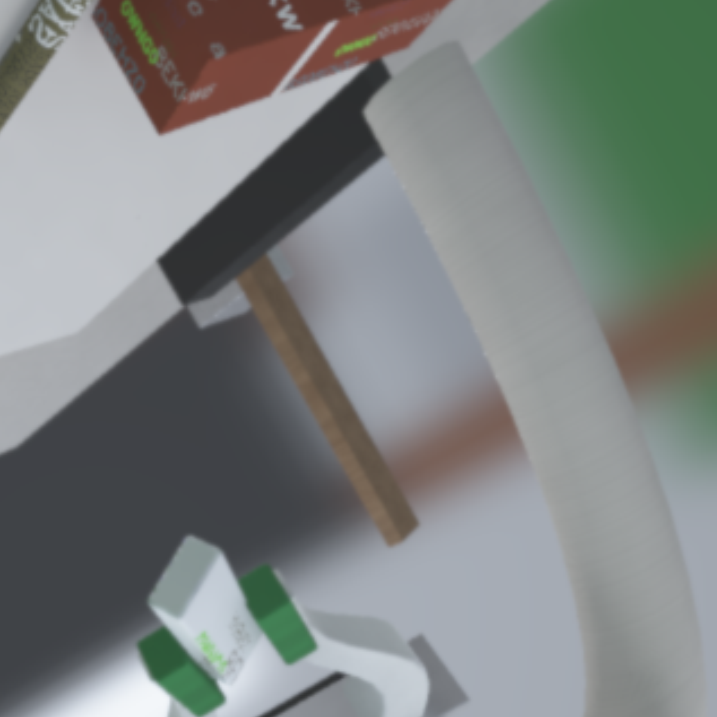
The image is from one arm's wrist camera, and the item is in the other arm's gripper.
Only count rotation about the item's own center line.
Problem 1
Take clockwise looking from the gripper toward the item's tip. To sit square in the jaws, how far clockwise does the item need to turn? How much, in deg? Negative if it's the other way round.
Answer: -31
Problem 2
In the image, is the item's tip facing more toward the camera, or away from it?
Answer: Toward
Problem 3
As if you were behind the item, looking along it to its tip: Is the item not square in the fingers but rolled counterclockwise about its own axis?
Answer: No
